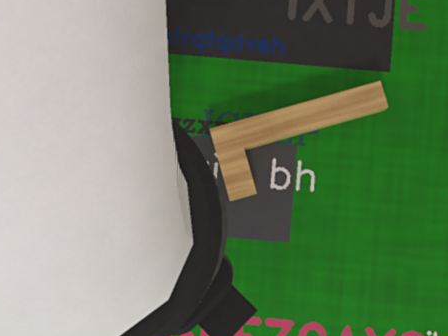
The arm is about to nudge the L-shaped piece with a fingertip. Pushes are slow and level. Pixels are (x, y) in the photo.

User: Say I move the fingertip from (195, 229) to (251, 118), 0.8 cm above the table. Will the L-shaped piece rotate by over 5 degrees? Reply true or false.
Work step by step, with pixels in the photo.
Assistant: In the photo, it goes mostly up.
The center of mass is at (285, 131).
The push's line passes left of the center of mass.
Pushing up, left of the center of mass, turns it clockwise.
Answer: true
